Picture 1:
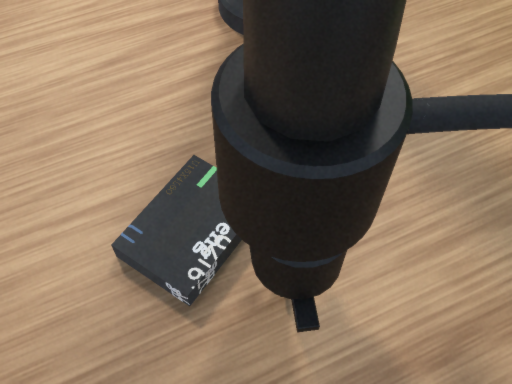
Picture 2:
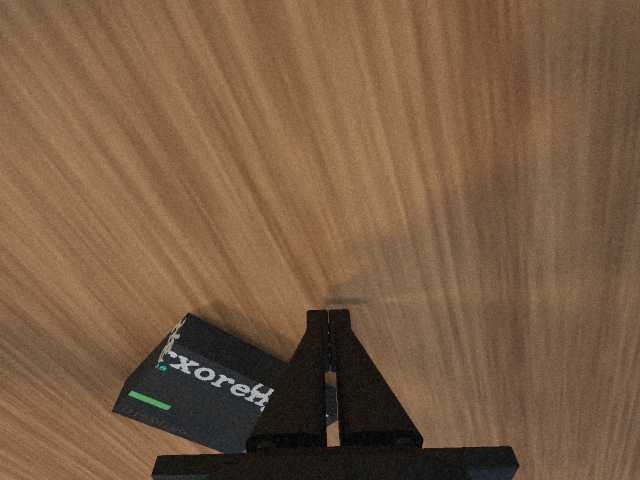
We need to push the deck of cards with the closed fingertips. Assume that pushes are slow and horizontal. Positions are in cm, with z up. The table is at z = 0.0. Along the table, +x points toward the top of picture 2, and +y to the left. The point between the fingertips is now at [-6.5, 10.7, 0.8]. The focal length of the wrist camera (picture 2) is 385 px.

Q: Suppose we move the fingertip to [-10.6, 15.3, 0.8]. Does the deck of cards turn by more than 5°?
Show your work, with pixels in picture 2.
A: The push goes from [328, 317] to [226, 380].
In picture 2, it goes mostly left.
The center of mass is at [230, 399].
The push's line passes above the center of mass.
Pushing left, above the center of mass, turns it counterclockwise.
Answer: Yes.

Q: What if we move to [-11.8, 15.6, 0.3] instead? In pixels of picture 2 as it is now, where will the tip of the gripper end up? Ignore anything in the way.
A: [226, 386]

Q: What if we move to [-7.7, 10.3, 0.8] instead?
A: [337, 336]

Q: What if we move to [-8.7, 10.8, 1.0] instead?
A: [325, 355]
